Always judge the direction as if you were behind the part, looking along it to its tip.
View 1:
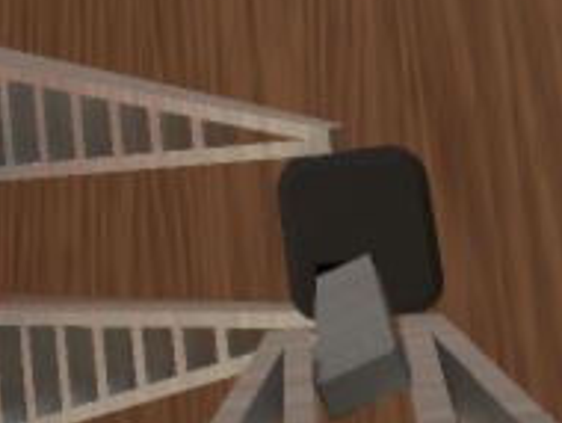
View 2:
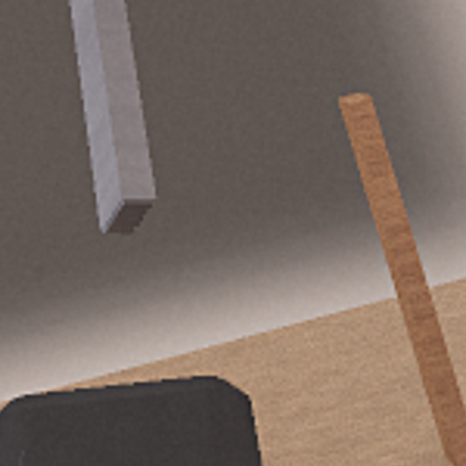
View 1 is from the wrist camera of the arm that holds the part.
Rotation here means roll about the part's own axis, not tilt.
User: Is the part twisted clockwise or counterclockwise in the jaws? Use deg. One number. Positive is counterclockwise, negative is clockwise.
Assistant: 18
